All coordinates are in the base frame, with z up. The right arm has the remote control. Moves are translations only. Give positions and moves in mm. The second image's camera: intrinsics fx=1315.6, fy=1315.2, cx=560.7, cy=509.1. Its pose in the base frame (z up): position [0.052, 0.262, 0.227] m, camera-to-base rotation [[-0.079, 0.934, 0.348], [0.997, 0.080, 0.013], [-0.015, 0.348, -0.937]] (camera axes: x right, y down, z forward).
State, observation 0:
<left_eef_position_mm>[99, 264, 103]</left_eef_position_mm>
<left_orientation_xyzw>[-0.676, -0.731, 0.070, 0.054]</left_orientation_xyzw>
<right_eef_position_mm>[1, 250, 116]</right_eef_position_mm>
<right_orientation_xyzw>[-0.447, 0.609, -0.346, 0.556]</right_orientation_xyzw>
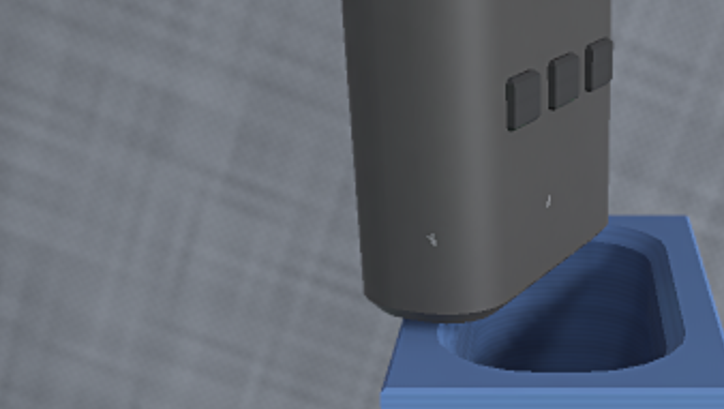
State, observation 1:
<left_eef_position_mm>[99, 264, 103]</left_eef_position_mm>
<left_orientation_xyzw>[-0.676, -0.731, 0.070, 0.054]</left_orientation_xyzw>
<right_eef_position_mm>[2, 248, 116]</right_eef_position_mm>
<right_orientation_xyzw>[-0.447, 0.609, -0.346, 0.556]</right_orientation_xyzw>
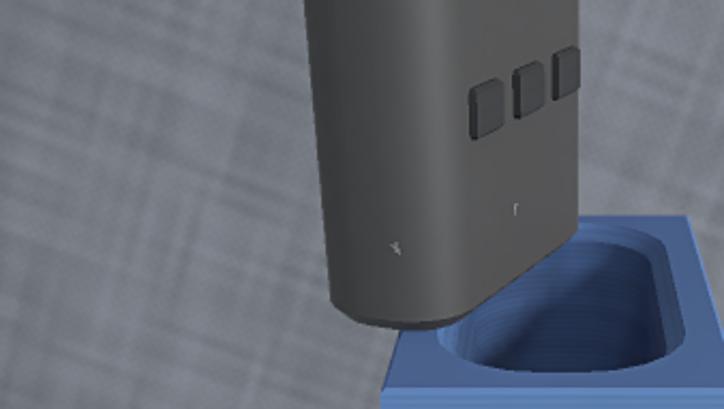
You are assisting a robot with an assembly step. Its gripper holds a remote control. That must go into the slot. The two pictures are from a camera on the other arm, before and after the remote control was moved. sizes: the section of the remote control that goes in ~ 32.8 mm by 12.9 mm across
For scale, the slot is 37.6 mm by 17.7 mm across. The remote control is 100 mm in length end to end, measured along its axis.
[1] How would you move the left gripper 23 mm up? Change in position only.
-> [0, 0, 23]
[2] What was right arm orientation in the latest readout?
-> [-0.447, 0.609, -0.346, 0.556]
